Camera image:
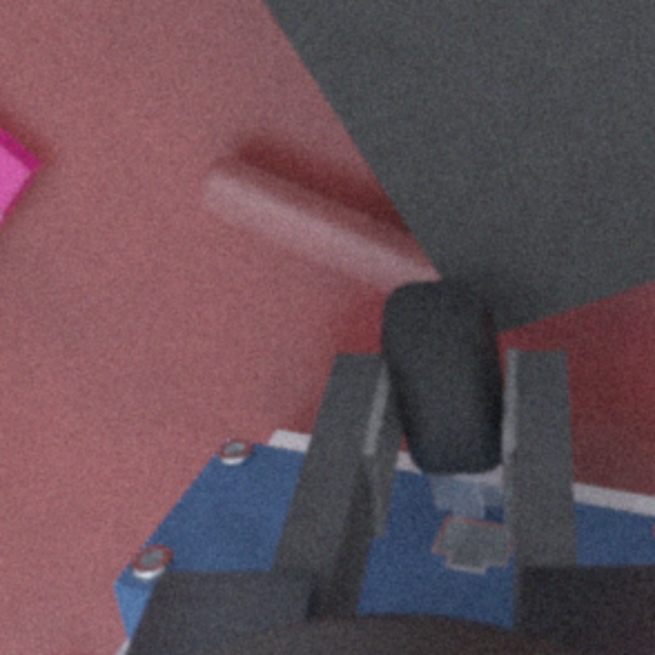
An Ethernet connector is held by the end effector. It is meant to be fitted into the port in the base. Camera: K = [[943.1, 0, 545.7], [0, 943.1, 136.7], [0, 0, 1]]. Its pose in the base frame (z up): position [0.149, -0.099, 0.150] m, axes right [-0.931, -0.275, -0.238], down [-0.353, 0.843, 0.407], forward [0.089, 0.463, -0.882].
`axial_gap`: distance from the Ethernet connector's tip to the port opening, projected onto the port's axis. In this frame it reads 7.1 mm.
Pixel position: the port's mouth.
x=475, y=540

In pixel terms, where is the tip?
x=470, y=490

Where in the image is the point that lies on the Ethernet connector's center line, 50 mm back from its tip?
x=433, y=310

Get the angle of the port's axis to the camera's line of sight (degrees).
42.3°

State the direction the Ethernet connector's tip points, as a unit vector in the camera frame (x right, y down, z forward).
[0.05, 0.76, 0.64]

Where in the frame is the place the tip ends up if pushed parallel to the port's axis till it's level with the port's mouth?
x=471, y=520

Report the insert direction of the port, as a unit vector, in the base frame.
[-0.29, 0.96, 0.00]

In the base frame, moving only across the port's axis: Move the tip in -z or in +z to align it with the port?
+z

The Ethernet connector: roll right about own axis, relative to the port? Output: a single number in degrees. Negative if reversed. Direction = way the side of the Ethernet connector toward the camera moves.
14.5

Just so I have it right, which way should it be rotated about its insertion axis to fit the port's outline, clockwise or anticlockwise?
Clockwise

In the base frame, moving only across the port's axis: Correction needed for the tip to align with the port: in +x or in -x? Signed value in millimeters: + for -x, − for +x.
2

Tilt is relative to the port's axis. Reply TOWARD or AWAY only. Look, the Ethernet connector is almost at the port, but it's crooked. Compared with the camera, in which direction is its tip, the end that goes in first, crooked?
AWAY

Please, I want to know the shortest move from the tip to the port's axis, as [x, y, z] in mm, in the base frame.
[-2.0, -0.6, 4.3]

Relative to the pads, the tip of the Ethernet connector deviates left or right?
Right

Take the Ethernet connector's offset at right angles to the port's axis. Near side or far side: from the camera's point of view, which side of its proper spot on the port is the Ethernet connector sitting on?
Far side

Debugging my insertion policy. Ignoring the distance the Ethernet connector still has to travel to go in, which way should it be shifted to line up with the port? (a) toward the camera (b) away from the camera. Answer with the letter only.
a
